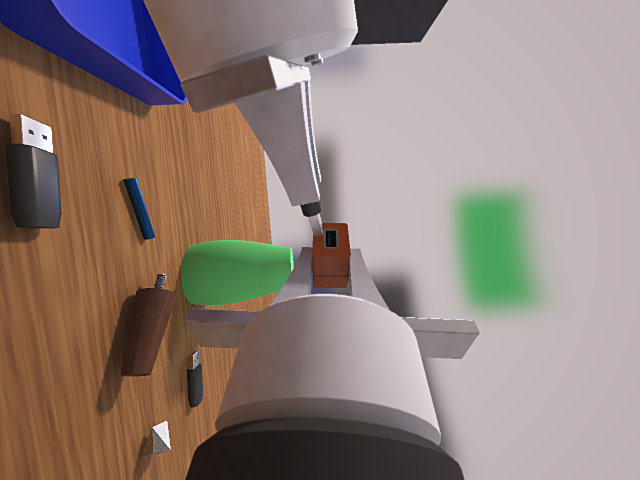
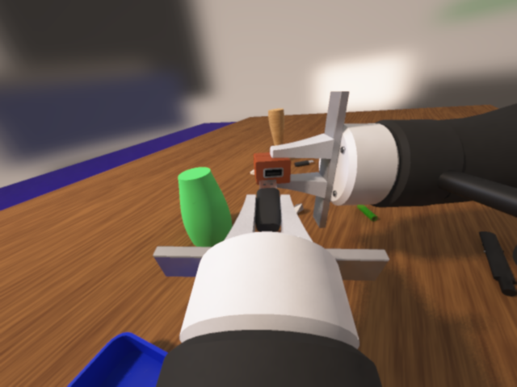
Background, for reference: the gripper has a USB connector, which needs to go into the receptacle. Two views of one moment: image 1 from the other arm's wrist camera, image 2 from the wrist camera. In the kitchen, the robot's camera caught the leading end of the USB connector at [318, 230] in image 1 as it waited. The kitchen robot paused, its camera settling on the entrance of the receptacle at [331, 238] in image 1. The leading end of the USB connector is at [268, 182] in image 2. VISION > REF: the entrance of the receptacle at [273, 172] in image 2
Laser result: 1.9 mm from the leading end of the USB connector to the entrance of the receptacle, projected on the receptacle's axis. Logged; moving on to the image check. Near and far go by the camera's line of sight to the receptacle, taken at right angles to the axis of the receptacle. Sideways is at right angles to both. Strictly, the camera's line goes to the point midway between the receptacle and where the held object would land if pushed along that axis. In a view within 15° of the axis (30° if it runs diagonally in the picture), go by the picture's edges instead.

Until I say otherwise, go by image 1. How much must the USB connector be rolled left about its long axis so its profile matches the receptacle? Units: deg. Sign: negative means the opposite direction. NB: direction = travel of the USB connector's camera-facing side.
5

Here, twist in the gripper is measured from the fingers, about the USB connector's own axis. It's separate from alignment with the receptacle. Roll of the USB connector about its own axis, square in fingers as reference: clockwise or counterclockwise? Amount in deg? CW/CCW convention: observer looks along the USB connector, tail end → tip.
5 degrees counterclockwise

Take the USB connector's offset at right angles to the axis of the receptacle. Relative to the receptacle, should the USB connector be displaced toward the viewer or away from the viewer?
Toward the viewer

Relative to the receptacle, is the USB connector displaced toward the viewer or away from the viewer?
Away from the viewer

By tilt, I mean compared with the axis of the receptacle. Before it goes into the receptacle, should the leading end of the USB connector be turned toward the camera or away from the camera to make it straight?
away

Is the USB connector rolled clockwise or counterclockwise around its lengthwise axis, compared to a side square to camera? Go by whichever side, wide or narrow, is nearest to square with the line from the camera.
Clockwise

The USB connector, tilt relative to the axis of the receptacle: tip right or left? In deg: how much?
14 degrees right

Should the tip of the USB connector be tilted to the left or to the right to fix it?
The tip should be tilted to the left.
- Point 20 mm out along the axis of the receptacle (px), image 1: [331, 204]
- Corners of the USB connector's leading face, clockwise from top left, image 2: [259, 180], [276, 179], [276, 184], [260, 185]
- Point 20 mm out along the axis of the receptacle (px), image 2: [278, 183]
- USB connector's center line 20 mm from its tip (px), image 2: [268, 200]
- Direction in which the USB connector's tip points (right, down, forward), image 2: [0.04, -0.65, 0.76]
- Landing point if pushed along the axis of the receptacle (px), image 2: [267, 181]
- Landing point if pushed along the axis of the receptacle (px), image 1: [318, 233]

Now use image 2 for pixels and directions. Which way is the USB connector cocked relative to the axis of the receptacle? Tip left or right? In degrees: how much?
12 degrees right
